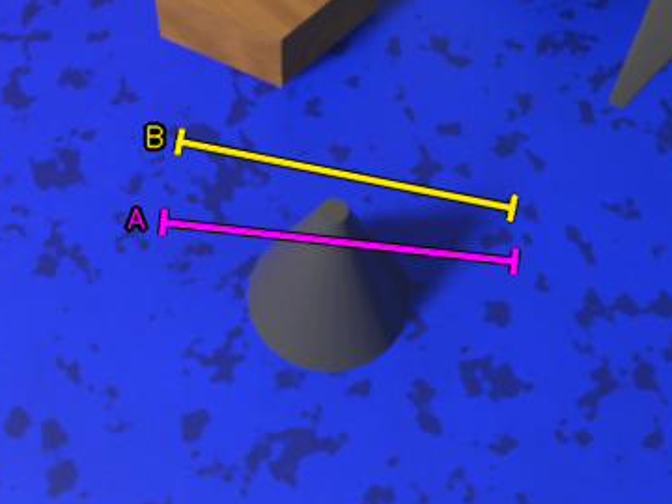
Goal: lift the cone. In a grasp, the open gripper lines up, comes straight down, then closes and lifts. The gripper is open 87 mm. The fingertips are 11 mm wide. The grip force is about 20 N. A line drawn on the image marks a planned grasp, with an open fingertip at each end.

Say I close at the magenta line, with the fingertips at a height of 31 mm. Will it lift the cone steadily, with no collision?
Yes.
